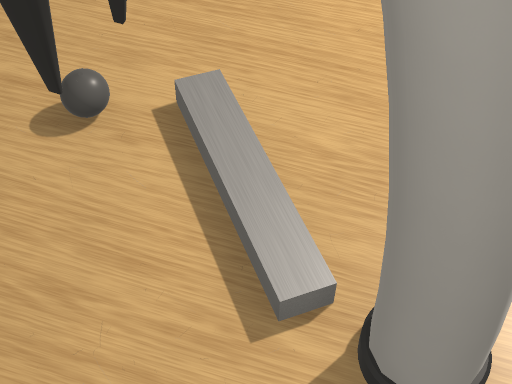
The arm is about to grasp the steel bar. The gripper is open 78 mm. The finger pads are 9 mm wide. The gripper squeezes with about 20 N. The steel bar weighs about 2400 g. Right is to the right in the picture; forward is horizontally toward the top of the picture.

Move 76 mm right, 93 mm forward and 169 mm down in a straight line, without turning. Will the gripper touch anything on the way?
Yes.
